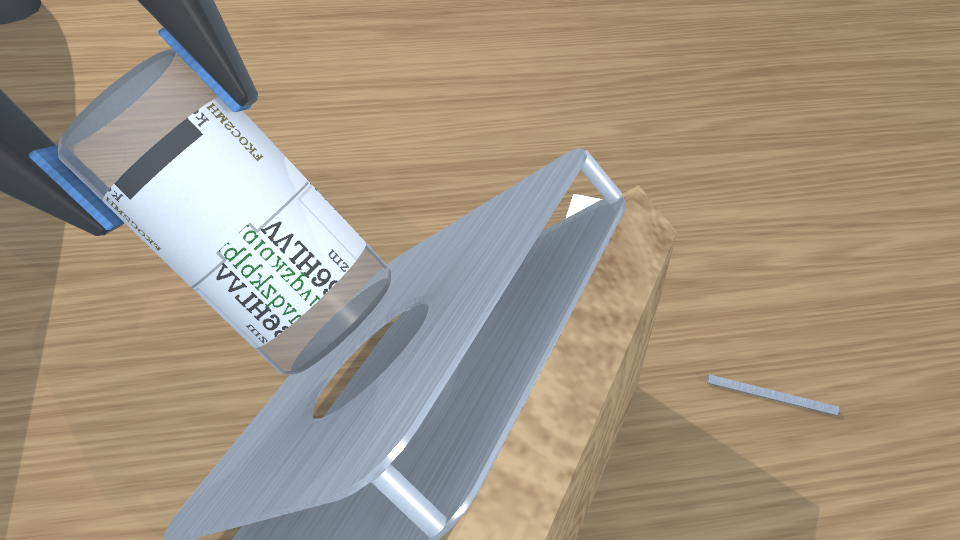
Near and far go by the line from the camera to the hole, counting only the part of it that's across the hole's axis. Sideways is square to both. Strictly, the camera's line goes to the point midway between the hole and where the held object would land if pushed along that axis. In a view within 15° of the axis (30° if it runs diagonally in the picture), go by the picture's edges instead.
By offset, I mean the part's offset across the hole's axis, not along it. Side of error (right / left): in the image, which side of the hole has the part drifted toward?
Right

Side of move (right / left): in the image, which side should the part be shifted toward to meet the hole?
Left
